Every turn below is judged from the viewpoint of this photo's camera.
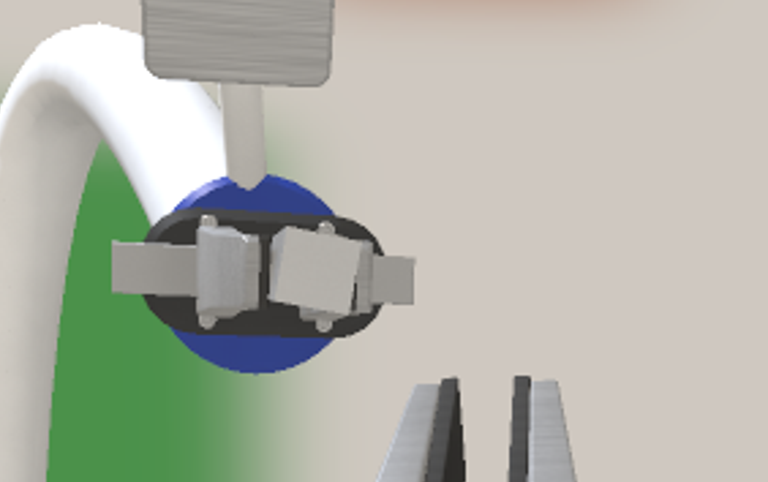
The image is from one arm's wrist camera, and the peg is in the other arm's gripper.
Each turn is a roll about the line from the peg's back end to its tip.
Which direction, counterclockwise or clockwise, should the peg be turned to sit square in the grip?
Counterclockwise
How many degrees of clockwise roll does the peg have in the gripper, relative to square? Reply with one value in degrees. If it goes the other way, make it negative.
9
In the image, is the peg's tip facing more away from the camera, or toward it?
Toward
